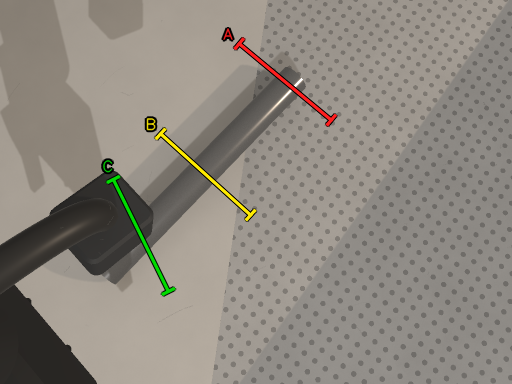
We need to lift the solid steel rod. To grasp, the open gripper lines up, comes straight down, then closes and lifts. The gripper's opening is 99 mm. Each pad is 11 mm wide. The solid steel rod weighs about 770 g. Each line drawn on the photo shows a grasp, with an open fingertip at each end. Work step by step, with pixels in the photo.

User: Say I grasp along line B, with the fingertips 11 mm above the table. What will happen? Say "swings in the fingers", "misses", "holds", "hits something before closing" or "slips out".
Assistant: Open fingertips: [160, 133] and [250, 215]
Way in: clear.
The fingers overlap it by 13 mm from their tips.
Width at the pads: 23 mm
Once gripped, the pads press on it head-on.
Weight: about 770 g
Center of mass: [203, 172], 1 mm horizontally from the middle of where it's gripped
The pads can hold that.
Answer: holds
